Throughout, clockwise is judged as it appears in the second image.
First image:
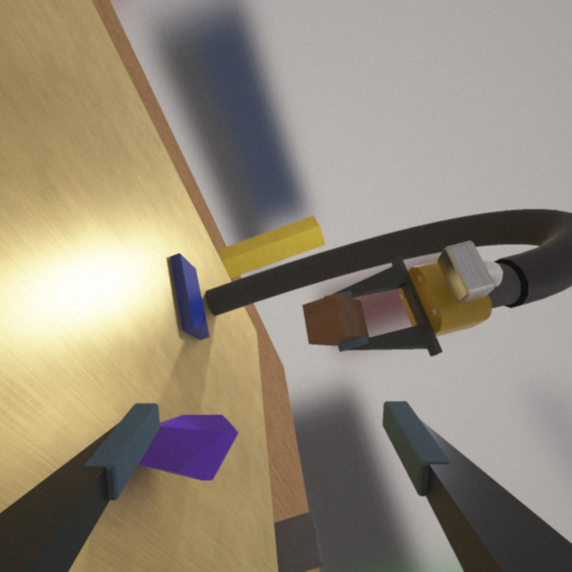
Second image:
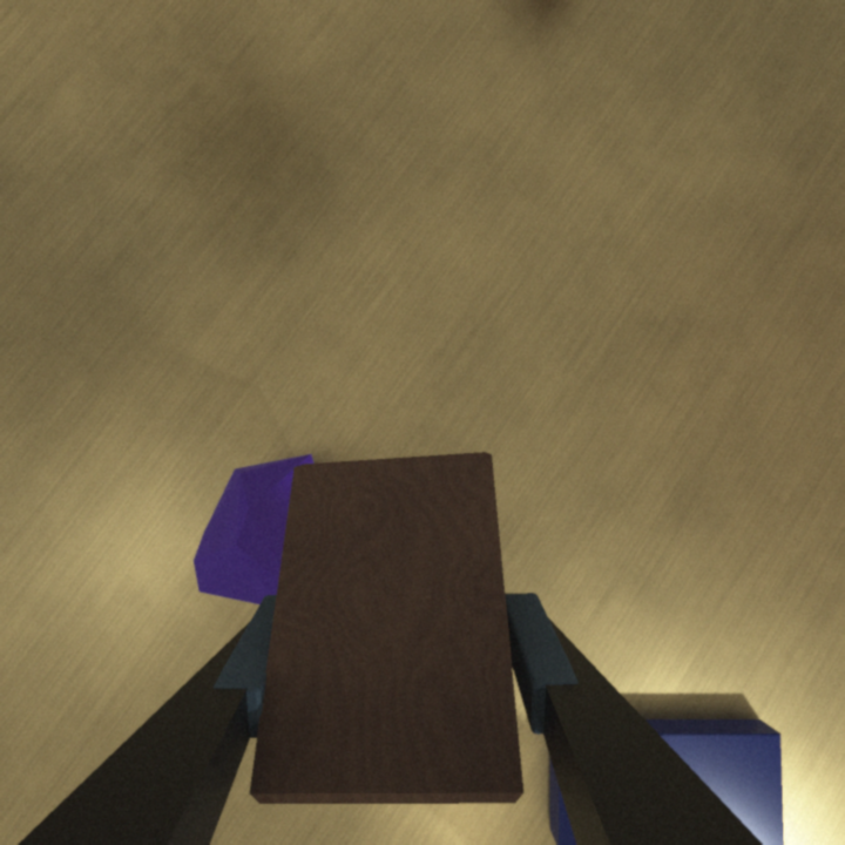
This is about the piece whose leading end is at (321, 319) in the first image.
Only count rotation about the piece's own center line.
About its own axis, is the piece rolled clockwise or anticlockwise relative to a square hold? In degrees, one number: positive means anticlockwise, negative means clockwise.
7
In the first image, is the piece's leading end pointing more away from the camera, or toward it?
Toward
